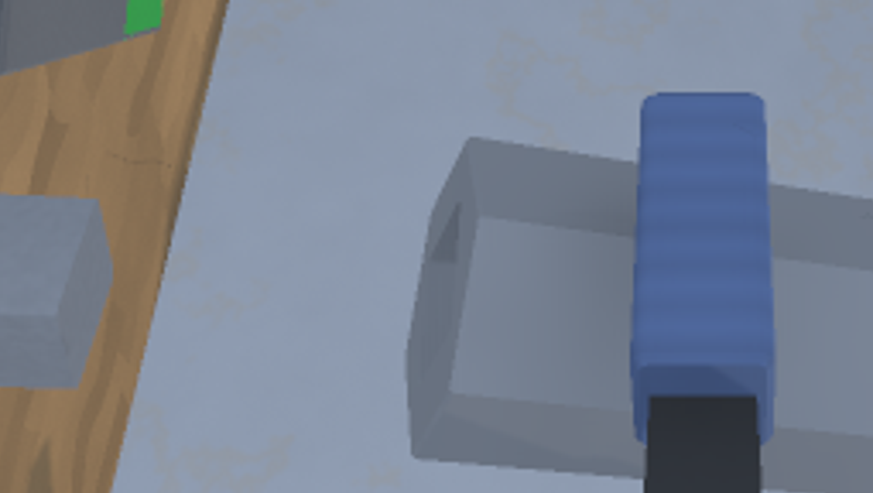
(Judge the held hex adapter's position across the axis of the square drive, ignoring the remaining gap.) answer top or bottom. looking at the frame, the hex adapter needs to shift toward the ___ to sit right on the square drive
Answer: bottom

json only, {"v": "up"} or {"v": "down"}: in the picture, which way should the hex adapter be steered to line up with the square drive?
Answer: {"v": "down"}

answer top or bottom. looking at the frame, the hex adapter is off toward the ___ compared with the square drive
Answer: top

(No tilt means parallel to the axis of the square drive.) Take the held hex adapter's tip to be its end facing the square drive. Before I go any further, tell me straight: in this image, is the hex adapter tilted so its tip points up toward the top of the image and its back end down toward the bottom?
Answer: Yes

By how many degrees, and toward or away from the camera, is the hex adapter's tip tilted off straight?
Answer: 13.2 degrees, toward the camera.
